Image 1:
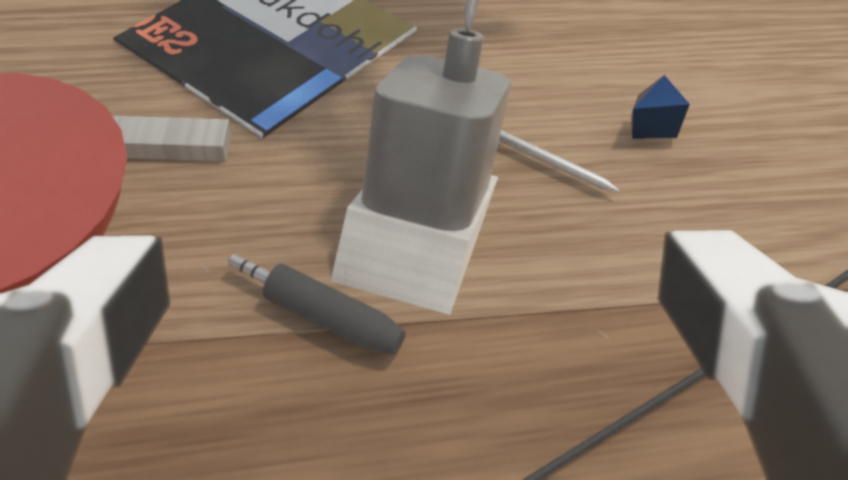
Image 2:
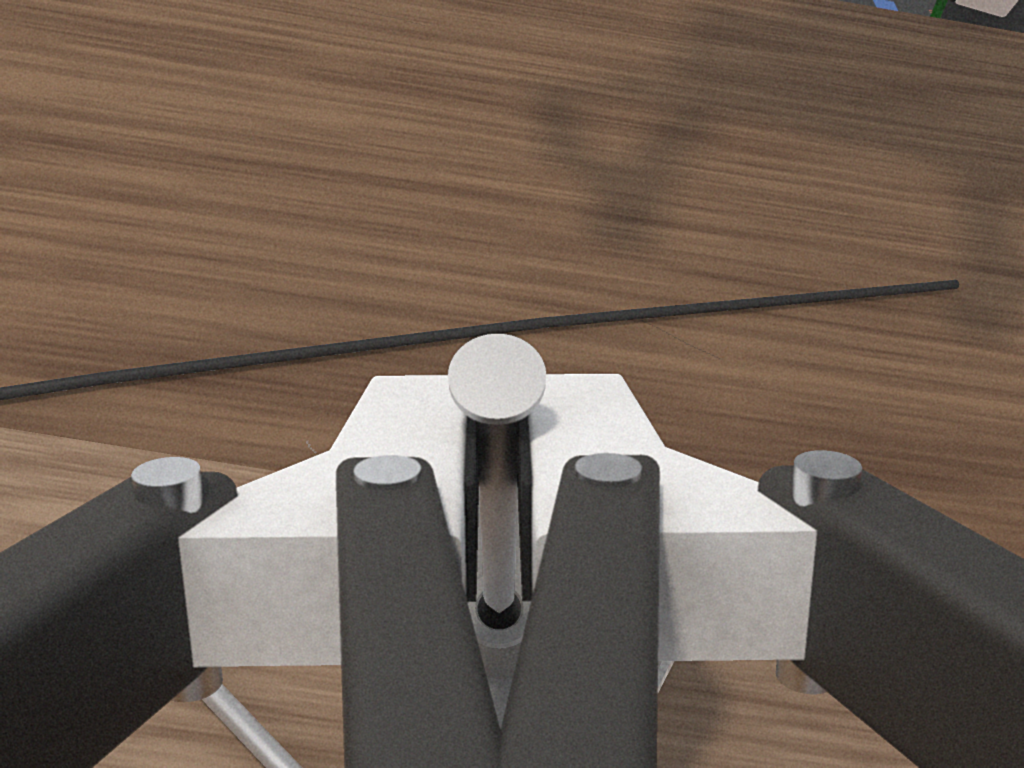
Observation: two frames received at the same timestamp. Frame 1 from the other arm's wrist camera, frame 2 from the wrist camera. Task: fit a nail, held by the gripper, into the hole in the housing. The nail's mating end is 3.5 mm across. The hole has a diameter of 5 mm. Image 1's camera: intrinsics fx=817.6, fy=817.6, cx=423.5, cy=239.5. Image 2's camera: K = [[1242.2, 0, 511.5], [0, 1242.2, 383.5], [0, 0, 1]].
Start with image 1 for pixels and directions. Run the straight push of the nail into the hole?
Yes. It's lined up and straight, so guide it straight in.
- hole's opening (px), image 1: (467, 33)
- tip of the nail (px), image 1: (466, 32)
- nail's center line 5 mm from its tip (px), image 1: (470, 13)
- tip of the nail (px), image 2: (499, 610)
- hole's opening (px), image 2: (499, 607)
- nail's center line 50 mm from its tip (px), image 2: (497, 395)
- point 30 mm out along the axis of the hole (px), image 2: (498, 498)
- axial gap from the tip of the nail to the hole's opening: 0 mm
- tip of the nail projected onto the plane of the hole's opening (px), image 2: (499, 611)
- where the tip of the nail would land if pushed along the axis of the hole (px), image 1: (466, 32)
